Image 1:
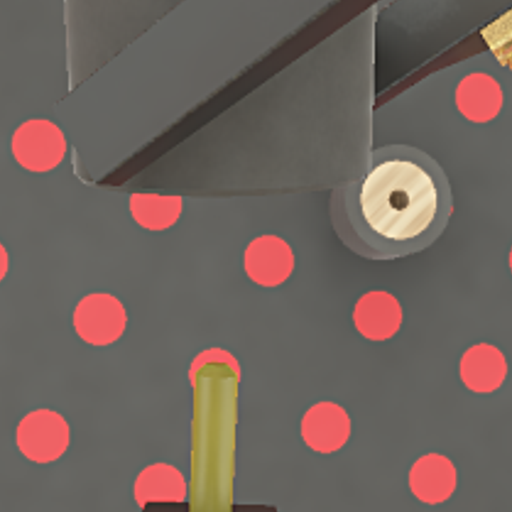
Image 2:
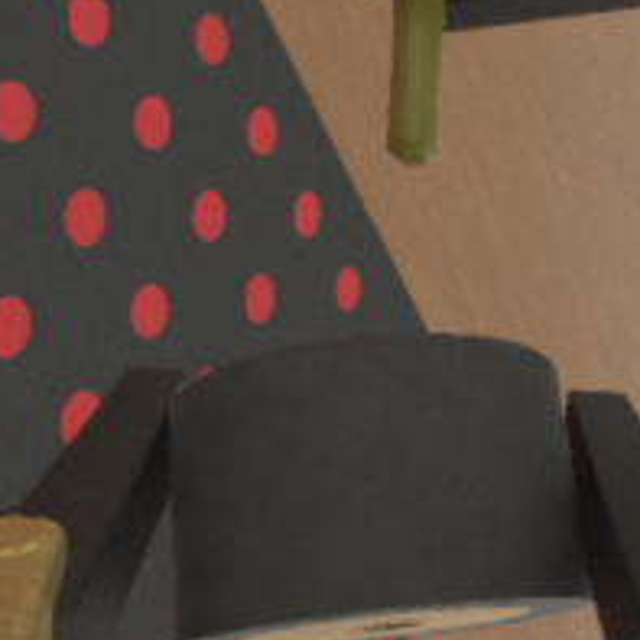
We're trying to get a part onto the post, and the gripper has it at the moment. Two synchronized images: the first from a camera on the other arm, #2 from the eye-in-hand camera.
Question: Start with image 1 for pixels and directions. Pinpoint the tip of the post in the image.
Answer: (216, 363)

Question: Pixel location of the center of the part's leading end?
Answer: (222, 175)

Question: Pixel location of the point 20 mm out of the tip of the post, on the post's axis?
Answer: (224, 193)

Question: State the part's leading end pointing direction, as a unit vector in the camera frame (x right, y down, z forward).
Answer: [0.01, 0.96, 0.28]

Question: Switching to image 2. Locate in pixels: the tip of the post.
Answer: (412, 160)

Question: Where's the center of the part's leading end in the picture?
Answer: (363, 386)

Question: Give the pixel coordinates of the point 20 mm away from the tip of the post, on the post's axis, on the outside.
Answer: (402, 362)

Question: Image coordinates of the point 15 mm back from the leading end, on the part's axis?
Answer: (379, 557)

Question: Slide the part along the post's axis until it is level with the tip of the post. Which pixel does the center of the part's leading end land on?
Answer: (377, 164)

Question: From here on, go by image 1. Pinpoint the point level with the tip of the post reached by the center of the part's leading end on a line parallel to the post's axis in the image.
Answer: (214, 358)

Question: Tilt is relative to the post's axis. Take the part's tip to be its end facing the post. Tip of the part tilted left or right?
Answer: Right

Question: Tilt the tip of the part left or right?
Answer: Left

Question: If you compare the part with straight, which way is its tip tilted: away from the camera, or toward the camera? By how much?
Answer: Away from the camera, 8 degrees

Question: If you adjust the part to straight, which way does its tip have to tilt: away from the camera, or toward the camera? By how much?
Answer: Toward the camera, 8 degrees

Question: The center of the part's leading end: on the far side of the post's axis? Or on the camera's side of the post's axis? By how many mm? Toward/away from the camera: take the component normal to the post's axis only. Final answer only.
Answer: 4 mm to the far side

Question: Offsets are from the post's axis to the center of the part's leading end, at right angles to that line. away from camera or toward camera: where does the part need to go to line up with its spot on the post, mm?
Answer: toward camera, 4 mm

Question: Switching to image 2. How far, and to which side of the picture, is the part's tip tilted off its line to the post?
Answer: 9° to the left

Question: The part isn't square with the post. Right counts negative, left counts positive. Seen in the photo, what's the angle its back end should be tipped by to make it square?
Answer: 9°
